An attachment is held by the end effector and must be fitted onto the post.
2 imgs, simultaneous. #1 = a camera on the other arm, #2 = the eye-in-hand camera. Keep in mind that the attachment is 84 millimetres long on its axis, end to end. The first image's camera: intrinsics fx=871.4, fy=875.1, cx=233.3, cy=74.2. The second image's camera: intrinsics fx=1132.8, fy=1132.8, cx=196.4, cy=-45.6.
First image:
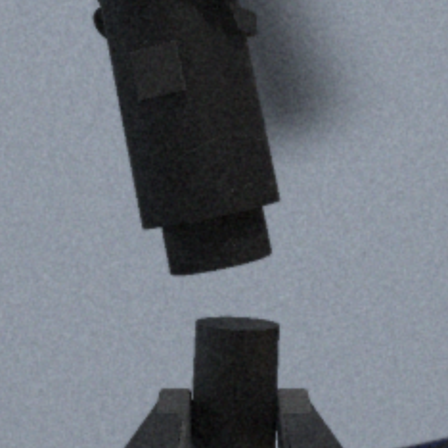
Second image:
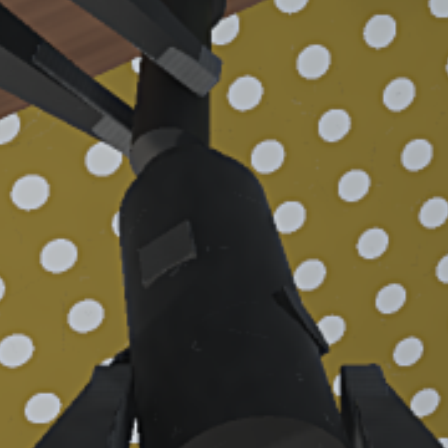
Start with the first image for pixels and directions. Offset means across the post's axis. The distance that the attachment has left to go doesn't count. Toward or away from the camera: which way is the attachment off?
Away from the camera

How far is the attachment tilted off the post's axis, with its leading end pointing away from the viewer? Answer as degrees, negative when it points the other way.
1.1

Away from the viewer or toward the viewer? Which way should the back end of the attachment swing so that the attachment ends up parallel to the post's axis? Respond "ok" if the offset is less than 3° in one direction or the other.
ok

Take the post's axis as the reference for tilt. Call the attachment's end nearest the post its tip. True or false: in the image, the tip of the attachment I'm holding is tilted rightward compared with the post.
True

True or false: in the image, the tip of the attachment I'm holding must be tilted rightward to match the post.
False
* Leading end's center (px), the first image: [221, 264]
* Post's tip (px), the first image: [237, 323]
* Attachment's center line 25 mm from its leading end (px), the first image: [198, 146]
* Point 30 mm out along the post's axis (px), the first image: [243, 175]
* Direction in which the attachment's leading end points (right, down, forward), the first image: [0.20, 0.97, -0.11]
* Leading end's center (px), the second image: [188, 191]
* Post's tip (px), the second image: [169, 159]
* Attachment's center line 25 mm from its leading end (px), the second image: [202, 260]
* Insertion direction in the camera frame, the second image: [0.02, -0.50, 0.87]
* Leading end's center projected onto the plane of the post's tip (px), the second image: [189, 154]
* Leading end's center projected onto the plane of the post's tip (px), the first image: [219, 320]

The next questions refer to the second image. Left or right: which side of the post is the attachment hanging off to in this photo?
right

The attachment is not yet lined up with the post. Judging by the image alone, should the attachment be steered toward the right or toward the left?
Toward the left
